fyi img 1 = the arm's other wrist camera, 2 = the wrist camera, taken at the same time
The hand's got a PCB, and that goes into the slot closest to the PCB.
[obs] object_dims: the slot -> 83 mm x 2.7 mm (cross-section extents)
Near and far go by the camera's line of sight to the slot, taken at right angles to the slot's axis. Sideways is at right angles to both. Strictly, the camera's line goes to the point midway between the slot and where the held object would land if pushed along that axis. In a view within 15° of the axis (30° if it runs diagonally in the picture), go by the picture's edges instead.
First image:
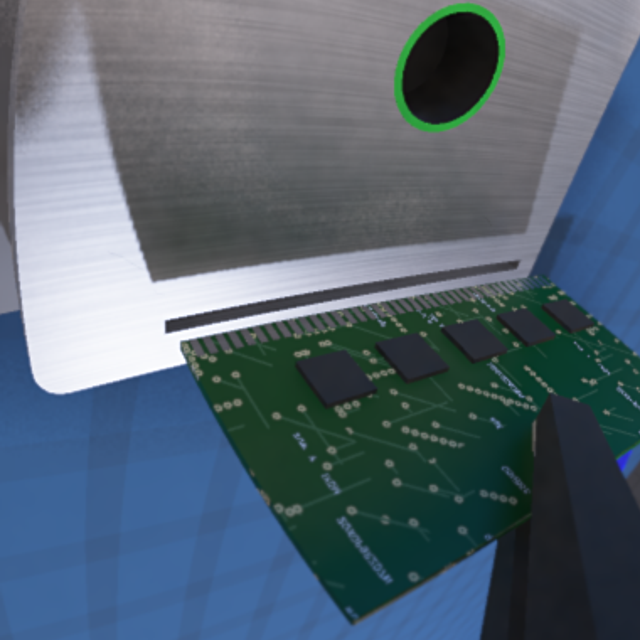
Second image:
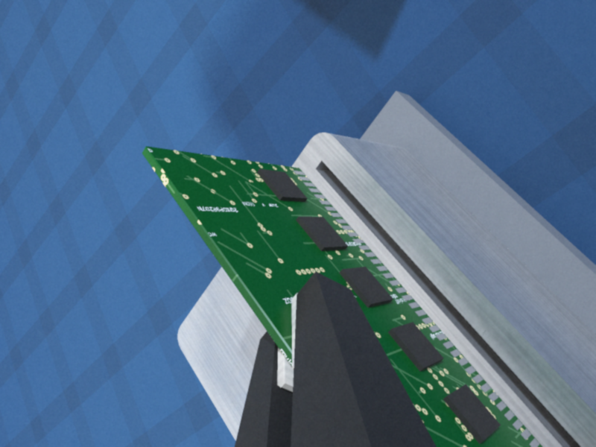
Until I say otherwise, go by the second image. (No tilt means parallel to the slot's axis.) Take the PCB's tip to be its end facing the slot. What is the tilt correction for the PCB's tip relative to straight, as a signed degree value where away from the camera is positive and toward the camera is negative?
-2°
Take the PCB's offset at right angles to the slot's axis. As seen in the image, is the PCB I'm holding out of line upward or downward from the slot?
downward
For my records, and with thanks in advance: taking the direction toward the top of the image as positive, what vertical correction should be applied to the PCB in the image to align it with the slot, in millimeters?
+1.3 mm
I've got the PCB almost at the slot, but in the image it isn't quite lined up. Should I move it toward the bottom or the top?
top
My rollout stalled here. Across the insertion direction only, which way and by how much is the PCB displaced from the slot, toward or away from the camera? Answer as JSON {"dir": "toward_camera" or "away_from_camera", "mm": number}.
{"dir": "away_from_camera", "mm": 1.3}
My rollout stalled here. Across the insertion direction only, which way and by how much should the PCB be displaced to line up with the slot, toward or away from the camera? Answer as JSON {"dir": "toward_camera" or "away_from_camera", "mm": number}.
{"dir": "toward_camera", "mm": 1.3}
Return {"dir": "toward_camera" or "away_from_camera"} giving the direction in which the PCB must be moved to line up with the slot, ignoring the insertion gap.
{"dir": "toward_camera"}
